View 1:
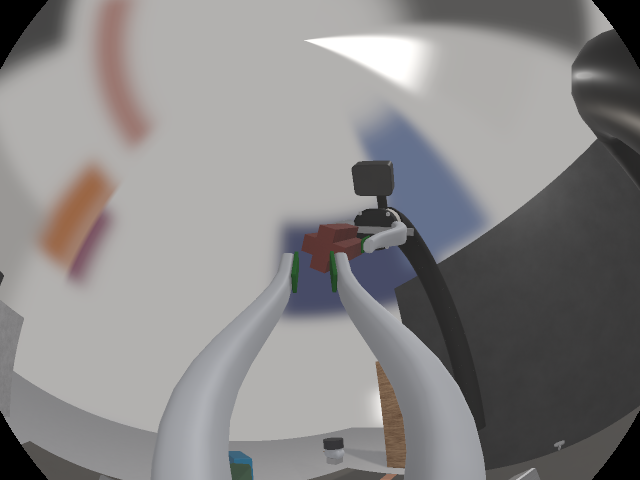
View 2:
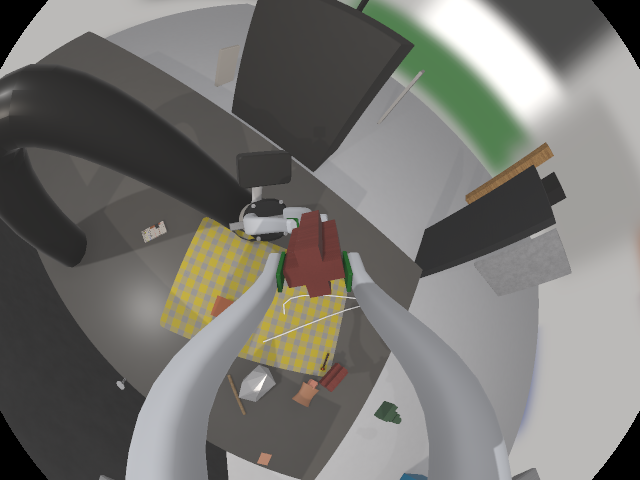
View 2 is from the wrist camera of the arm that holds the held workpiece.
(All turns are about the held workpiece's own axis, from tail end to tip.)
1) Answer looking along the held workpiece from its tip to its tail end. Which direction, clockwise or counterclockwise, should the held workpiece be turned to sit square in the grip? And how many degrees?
14° counterclockwise
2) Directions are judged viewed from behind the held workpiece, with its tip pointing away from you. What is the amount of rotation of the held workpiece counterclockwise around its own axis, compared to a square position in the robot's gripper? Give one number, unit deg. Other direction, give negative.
14
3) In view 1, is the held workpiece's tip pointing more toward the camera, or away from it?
toward
